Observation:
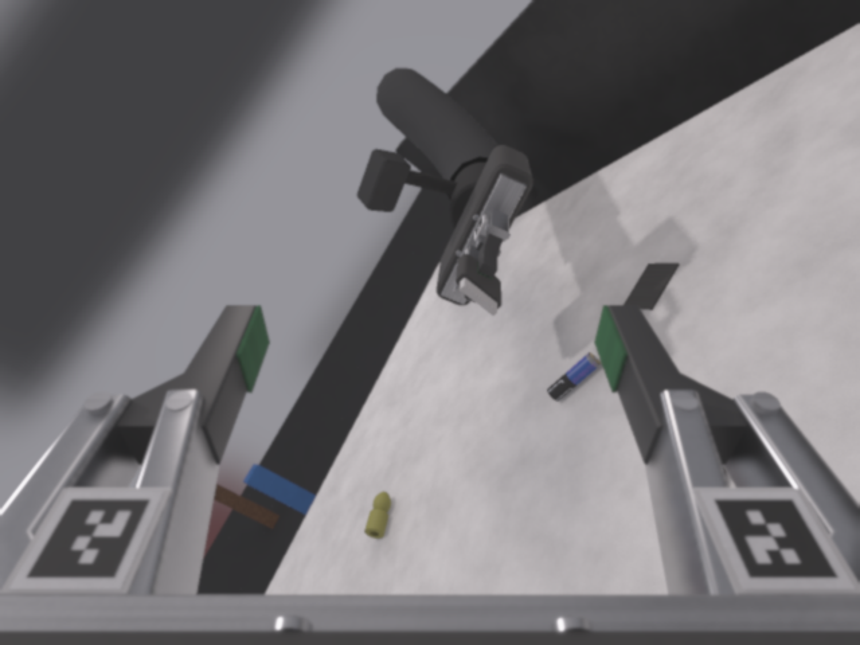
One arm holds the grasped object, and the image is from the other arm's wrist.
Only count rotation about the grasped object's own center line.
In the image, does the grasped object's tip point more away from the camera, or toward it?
Toward
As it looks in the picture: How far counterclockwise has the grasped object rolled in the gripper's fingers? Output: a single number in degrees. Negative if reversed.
-17
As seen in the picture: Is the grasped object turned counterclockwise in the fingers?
No
